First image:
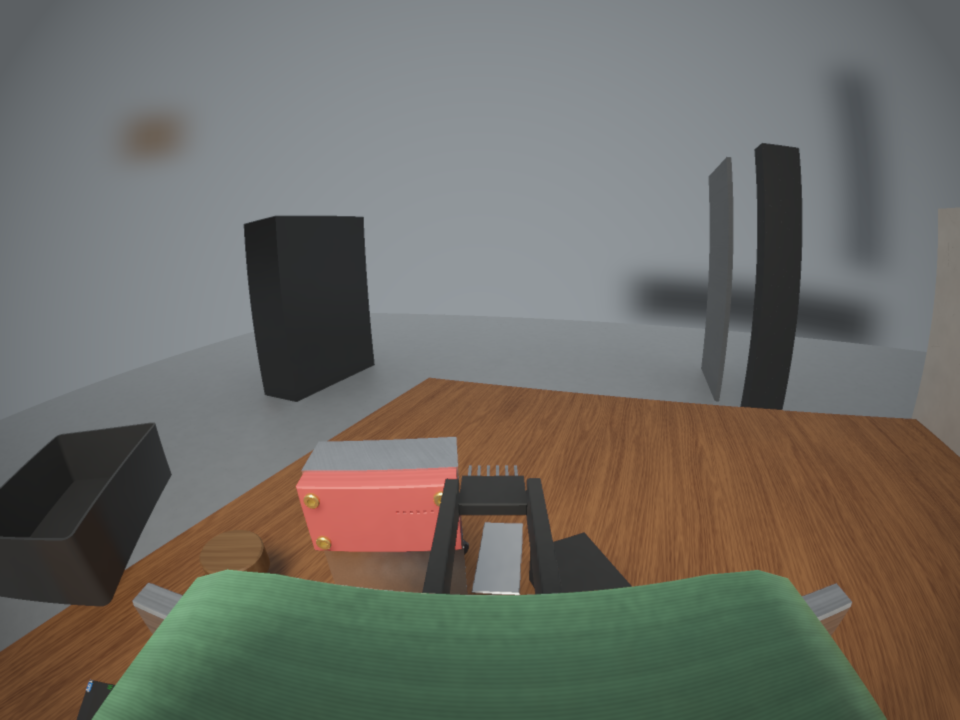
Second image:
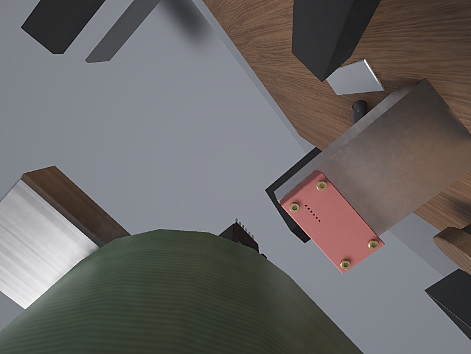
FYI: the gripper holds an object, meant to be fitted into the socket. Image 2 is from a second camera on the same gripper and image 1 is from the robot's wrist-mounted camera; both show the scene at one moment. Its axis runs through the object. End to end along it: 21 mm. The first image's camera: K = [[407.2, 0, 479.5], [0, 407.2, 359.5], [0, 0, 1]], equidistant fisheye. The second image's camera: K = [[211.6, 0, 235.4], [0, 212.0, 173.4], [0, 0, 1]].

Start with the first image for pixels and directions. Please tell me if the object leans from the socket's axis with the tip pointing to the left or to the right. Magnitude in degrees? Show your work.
Tip at (492, 466)
20 mm back along its center line: (492, 507)
If it were straight, that would be at (501, 508)
The difference has a component of 9.0 px to the left
At about 4.16 px/mm, that's 9.0 / 4.16 = 2.2 mm
Its rear end leans asin(2.2 / 20) = 6° that way, so its tip points to the right
Final answer: 6 deg right
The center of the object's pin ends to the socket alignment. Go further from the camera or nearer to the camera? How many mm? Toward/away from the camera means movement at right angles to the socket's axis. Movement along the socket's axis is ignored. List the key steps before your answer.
The first image: tip at (492, 466), socket at (414, 512)
The second image: tip at (244, 227), socket at (312, 213)
Let g be the gap along the axis, d the offset away from the first image's camera, and s the offset to the right in the first image
s ≈ 25.1 mm
In the first image it looks -14.8 mm out along the axis: 0.61 g + 0.79 d - 0.11 s = -14.8
In the second image it looks -32.3 mm across the axis (right is positive): 1.0 d - 0.01 s = -32.3
Solving: g = 21.8 mm, d = -32.0 mm
Final answer: 32.0 mm further
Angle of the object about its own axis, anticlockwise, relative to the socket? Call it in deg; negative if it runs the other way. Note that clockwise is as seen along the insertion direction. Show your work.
Across its tip, its midline runs from (469, 466) to (516, 466)
Matched to the socket, that would run from (469, 467) to (516, 466)
So it's rolled about 1° clockwise
Final answer: -1
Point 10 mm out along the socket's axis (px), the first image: (413, 529)
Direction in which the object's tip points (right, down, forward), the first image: [0.03, -0.25, 0.97]
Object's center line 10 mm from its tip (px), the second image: (244, 237)
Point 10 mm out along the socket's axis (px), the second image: (317, 219)
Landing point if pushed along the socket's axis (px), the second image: (246, 213)
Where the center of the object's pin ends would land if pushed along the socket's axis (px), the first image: (485, 433)
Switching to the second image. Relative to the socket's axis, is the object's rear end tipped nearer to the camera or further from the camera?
Further
